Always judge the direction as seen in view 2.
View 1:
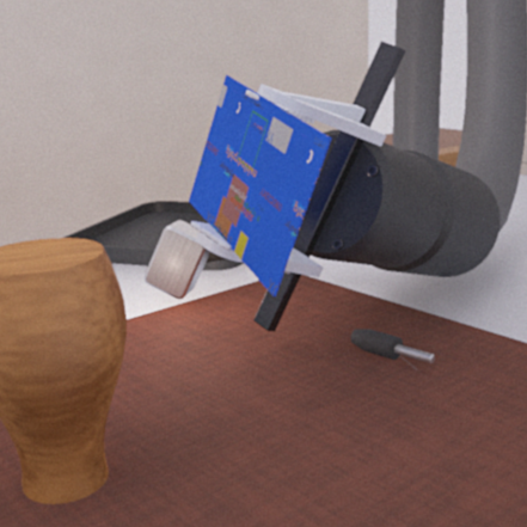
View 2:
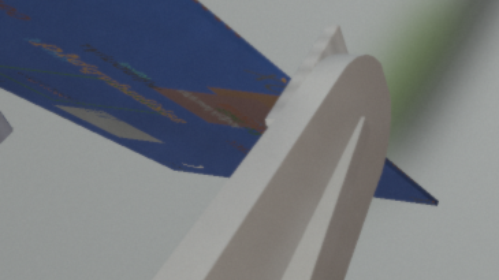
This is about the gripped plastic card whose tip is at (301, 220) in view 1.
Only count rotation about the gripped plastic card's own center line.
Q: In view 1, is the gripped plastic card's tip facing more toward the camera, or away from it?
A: Toward

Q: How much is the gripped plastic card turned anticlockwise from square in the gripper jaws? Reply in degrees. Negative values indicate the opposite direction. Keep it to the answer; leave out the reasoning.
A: -7
